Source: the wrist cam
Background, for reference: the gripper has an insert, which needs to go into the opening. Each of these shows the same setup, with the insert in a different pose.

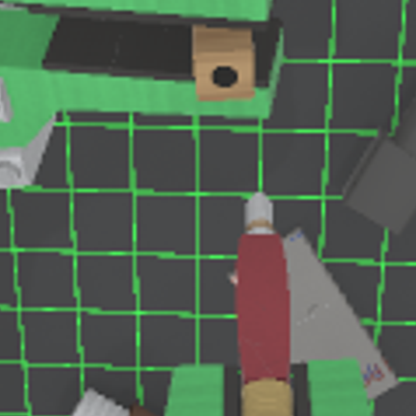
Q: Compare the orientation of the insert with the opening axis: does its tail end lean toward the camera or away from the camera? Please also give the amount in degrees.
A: 0 degrees
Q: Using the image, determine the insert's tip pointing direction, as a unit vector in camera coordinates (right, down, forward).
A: [-0.02, -0.87, 0.49]

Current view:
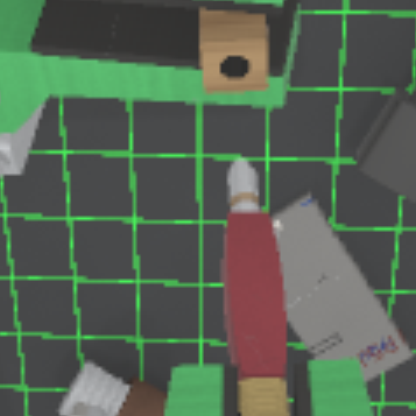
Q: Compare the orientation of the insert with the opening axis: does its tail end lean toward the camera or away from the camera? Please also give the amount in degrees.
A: Away, 6 degrees
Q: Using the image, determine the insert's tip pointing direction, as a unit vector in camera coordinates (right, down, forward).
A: [-0.08, -0.94, 0.33]

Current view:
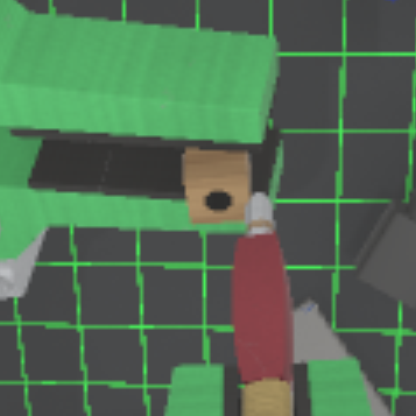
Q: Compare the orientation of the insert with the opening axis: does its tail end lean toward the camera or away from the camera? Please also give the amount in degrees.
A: 0 degrees
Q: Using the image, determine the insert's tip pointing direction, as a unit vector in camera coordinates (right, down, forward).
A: [-0.02, -0.87, 0.49]

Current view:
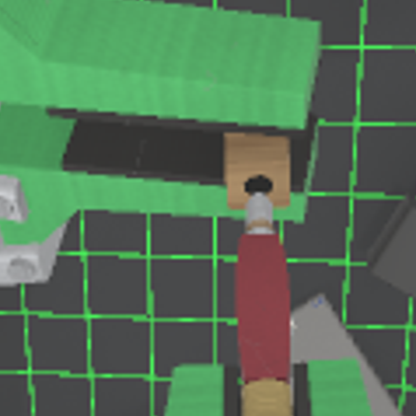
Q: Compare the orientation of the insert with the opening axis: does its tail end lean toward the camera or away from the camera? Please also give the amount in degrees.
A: 0 degrees
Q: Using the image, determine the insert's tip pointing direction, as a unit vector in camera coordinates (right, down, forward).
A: [-0.02, -0.87, 0.49]

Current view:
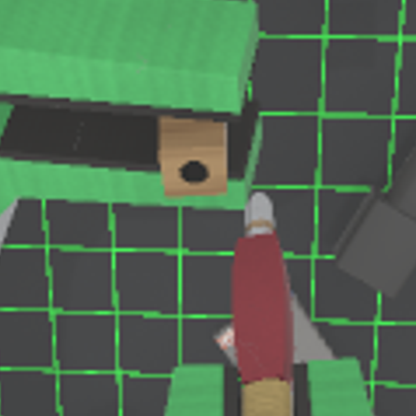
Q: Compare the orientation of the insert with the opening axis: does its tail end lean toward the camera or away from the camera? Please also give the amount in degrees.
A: 0 degrees
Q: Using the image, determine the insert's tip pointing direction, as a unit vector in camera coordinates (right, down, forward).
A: [-0.02, -0.87, 0.49]

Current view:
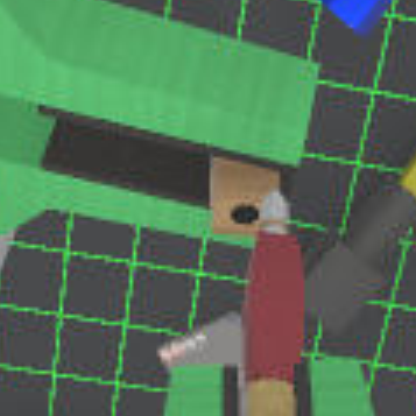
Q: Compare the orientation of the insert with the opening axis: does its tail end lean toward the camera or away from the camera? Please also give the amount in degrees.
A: 0 degrees
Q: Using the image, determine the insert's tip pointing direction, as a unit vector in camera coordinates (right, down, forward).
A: [0.03, -0.87, 0.48]

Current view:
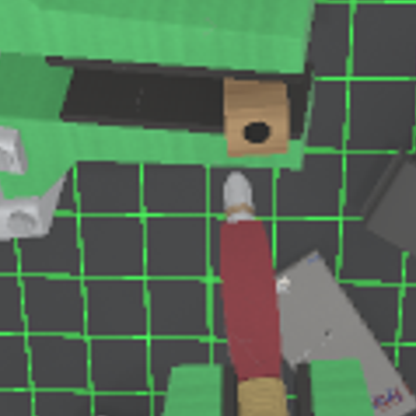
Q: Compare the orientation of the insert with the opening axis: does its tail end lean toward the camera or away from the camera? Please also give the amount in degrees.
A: Away, 5 degrees
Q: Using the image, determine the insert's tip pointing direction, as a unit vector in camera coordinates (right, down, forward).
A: [-0.09, -0.91, 0.40]

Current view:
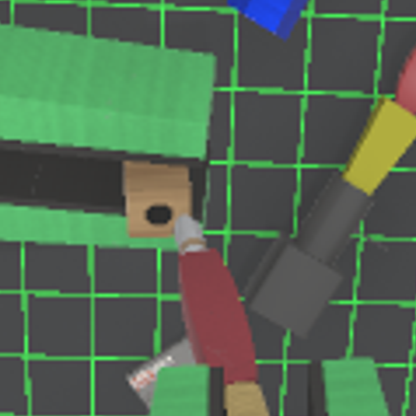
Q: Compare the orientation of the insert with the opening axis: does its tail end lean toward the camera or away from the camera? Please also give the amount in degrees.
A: Toward, 2 degrees
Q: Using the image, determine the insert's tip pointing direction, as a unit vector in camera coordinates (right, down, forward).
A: [-0.23, -0.81, 0.55]
